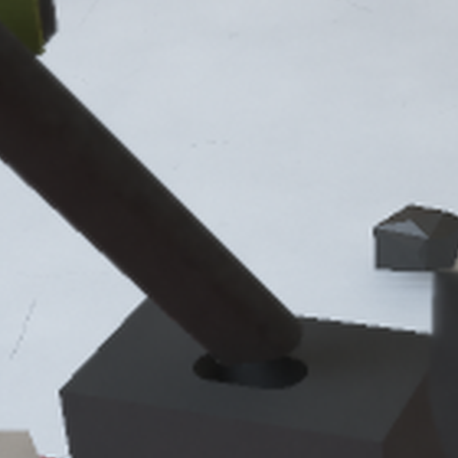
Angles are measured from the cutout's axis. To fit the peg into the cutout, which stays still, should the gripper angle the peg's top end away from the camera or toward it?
Angle the top end 17 degrees away from the camera.
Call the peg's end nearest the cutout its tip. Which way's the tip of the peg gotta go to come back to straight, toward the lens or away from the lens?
Toward
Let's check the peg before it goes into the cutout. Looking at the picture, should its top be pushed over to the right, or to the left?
Right
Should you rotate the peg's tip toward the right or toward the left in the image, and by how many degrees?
Toward the left, 29°
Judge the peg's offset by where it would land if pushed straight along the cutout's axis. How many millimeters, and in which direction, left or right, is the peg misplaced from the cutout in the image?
2 mm, right
